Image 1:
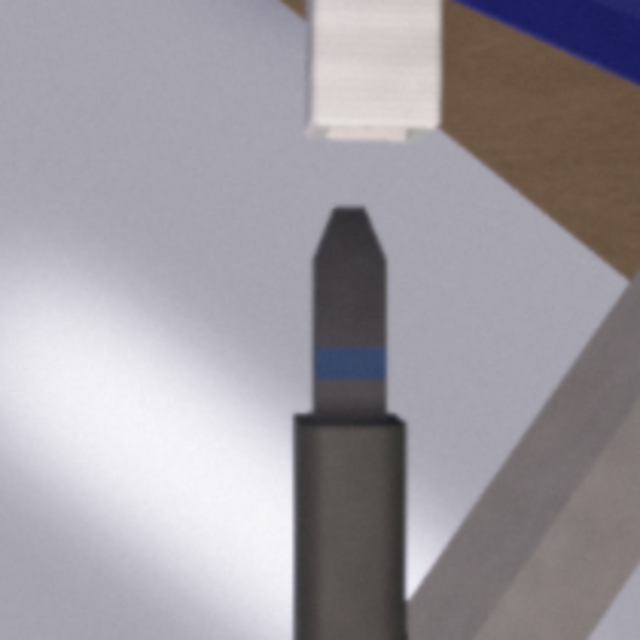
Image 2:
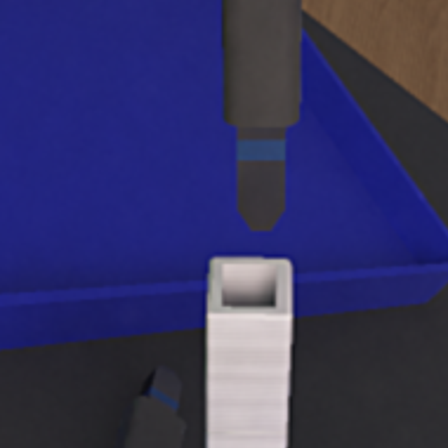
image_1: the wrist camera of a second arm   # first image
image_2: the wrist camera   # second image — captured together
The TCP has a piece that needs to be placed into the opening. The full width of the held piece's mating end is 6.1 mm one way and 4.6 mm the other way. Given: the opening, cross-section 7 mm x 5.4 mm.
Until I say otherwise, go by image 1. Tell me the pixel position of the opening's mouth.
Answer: (370, 133)
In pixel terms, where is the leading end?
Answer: (348, 207)
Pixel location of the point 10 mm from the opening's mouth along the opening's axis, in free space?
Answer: (367, 288)
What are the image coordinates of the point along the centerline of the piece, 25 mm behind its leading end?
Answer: (348, 587)
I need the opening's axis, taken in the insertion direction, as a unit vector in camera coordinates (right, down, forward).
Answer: [0.02, -0.99, 0.11]
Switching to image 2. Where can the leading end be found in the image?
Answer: (261, 223)
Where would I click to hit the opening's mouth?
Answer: (249, 285)
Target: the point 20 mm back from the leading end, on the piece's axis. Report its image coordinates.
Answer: (261, 41)
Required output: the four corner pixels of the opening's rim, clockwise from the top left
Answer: (223, 263), (277, 264), (277, 308), (221, 306)
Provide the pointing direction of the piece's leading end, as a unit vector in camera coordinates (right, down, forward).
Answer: [0.00, 0.86, 0.51]
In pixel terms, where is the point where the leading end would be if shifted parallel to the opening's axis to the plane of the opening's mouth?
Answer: (259, 260)
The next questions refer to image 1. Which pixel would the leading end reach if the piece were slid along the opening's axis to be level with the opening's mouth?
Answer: (350, 140)
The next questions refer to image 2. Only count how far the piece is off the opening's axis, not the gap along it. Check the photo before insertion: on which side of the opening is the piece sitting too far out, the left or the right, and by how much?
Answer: The right, 0.9 mm
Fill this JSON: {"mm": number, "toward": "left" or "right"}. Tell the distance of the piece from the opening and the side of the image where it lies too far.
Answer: {"mm": 0.9, "toward": "right"}
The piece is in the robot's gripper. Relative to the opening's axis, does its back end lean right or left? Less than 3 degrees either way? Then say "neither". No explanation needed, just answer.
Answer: neither
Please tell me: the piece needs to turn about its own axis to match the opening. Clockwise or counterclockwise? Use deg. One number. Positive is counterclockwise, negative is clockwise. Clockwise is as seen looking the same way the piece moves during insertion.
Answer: 0
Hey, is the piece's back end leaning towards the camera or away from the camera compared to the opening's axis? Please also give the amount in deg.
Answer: away, 2 degrees
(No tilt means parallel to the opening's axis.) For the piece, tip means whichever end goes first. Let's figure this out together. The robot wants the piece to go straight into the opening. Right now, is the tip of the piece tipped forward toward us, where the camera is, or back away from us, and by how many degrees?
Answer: Forward toward us, 2 degrees.
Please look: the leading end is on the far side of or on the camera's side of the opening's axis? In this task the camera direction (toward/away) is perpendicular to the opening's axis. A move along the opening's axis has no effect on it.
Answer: far side
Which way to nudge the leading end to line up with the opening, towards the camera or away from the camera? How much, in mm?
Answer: towards, 4.2 mm
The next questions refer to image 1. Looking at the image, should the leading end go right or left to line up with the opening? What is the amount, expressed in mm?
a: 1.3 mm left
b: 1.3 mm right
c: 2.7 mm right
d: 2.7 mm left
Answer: b
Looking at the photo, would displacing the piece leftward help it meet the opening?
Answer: No
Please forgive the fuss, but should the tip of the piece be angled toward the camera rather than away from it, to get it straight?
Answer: No
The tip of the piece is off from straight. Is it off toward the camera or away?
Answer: toward
